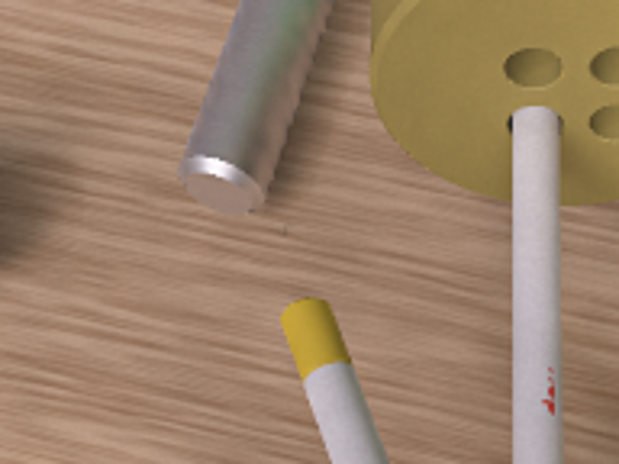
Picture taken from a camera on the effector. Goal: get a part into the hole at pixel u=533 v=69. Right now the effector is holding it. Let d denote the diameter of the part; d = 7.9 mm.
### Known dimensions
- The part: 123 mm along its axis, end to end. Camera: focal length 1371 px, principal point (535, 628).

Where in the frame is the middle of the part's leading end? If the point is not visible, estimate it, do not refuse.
(303, 308)
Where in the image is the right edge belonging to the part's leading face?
(322, 303)
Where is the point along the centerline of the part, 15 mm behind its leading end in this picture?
(335, 393)
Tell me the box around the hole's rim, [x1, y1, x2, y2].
[504, 49, 562, 89]
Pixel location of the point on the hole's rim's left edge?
(504, 68)
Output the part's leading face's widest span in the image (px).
39
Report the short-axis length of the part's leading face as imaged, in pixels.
21
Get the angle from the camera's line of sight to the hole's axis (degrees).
51
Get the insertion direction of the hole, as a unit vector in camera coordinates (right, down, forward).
[-0.01, -0.95, 0.30]
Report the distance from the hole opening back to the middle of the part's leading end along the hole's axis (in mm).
43.2
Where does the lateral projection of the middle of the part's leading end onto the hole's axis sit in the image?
(535, 309)
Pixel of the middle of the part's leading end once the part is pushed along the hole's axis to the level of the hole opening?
(315, 68)
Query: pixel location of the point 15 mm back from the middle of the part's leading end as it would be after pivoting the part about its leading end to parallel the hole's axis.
(299, 399)
